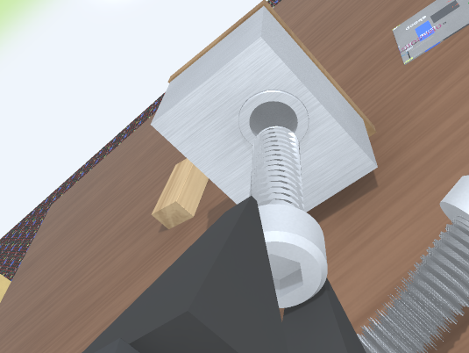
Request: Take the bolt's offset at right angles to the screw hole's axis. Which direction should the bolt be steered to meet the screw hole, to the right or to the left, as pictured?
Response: It should be steered to the left.

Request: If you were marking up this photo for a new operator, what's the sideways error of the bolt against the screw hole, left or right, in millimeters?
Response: Right, 1.4 mm

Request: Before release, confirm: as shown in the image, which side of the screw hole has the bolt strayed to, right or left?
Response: Right

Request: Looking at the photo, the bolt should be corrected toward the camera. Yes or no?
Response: Yes

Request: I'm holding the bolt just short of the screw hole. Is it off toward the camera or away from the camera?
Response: It's off away from the camera.

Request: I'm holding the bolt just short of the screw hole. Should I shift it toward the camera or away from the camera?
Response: I should shift it toward the camera.
